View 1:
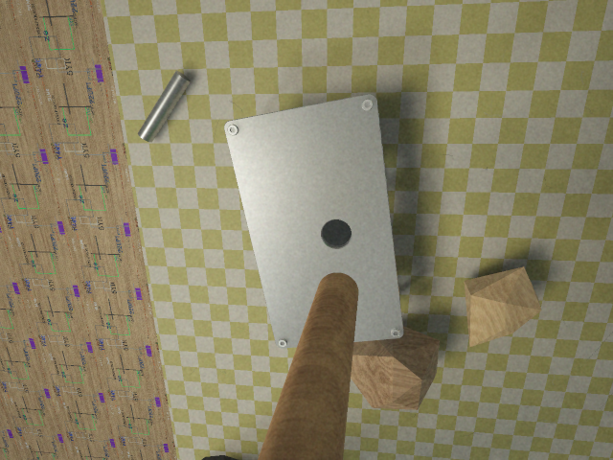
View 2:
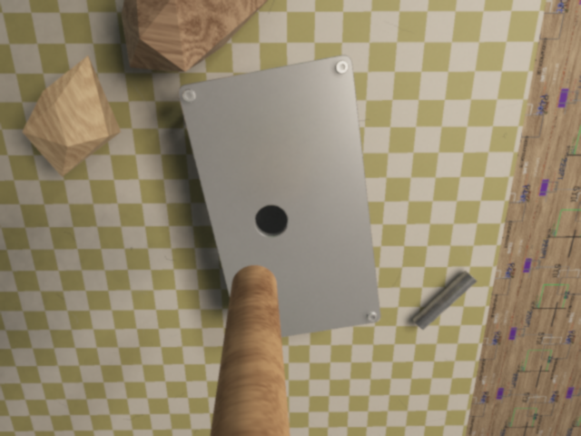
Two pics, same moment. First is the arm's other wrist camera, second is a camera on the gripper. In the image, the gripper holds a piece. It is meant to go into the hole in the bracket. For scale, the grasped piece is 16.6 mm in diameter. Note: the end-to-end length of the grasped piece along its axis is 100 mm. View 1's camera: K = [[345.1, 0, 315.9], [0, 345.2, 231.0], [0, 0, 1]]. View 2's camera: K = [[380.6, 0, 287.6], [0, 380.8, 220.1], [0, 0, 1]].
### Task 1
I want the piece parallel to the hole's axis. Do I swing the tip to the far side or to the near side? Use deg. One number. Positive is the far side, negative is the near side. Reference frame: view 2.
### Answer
0
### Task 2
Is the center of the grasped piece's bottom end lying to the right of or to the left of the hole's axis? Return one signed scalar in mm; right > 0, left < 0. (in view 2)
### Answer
-3.9
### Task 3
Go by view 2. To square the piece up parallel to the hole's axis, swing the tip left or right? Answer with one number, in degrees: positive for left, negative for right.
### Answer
-3
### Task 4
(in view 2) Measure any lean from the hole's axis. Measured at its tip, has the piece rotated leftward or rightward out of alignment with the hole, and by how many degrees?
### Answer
Leftward, 3°
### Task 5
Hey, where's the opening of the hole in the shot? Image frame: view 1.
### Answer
[336, 234]
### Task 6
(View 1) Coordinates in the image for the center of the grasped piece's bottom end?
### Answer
[338, 291]
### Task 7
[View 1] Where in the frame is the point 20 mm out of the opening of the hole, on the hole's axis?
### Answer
[334, 245]
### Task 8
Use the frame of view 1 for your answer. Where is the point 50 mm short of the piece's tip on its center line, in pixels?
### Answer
[319, 376]
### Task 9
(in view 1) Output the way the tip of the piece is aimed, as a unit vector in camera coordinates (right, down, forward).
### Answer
[0.16, -0.29, 0.94]
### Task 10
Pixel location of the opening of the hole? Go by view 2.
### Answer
[271, 221]
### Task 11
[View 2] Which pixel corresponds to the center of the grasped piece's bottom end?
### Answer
[254, 285]
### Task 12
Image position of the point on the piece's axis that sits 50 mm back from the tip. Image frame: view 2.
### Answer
[251, 384]
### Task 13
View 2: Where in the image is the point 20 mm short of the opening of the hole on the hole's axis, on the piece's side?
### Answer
[270, 233]
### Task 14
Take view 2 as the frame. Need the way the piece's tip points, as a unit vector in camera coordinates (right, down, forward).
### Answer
[-0.07, -0.32, 0.94]
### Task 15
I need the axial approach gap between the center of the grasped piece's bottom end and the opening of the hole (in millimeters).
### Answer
74.3 mm
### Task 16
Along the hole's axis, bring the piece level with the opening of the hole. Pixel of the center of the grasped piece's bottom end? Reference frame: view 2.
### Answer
[264, 221]
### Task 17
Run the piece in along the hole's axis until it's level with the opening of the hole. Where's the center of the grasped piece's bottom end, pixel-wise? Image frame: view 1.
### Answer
[343, 234]
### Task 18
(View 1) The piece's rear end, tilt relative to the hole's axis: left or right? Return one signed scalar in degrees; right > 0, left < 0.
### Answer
-3
